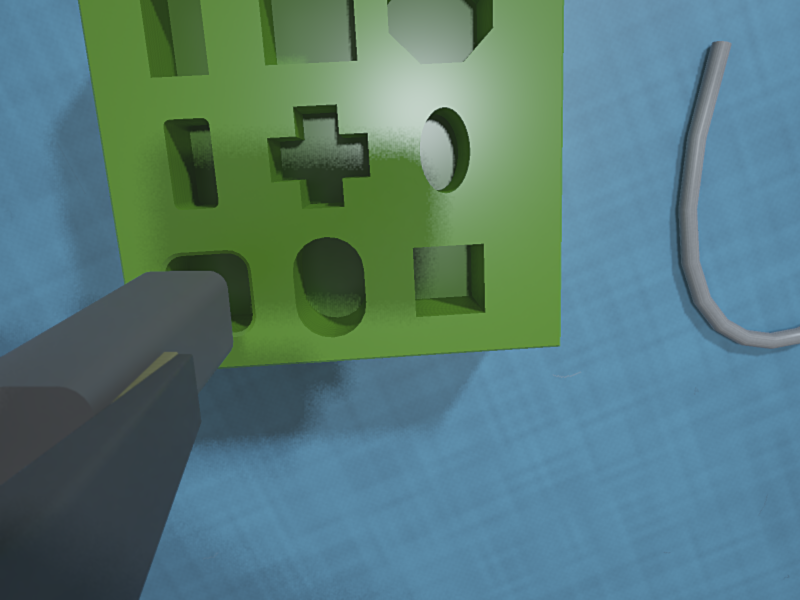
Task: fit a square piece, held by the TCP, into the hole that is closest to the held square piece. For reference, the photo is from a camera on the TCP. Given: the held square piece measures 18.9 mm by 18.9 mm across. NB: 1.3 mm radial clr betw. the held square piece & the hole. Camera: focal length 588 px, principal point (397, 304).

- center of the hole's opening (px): (208, 295)
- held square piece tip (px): (185, 315)
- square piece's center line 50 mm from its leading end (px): (44, 440)
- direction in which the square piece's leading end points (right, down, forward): [0.01, -0.30, 0.95]
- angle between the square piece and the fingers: 0°
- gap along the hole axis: 34 mm
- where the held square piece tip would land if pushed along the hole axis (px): (224, 283)
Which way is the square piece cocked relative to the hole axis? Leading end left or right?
right
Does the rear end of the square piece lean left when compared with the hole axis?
yes
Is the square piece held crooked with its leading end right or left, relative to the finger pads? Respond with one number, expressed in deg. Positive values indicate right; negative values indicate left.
0
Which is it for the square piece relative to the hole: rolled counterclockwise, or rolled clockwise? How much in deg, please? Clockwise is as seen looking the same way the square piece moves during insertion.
clockwise, 2°
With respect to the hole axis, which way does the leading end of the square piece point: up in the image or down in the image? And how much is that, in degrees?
up, 4°
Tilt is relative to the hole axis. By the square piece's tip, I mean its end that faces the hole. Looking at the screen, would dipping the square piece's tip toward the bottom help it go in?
Yes
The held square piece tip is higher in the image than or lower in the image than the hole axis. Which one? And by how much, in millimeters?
higher, 3 mm
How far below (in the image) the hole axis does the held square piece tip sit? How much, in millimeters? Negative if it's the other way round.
-3
